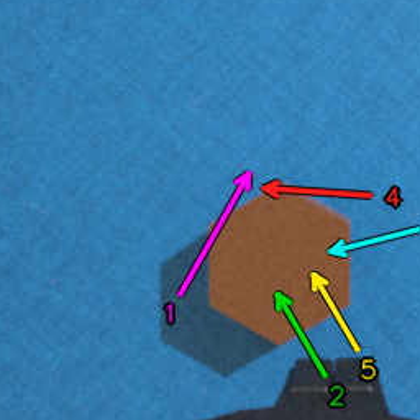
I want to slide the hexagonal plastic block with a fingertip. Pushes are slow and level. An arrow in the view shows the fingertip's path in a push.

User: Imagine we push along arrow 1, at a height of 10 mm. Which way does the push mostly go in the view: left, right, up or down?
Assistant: up

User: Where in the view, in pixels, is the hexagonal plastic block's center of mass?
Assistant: (283, 260)

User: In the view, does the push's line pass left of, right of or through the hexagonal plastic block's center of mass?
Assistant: Left of it

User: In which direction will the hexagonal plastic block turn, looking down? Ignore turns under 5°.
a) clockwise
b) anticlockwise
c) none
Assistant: a
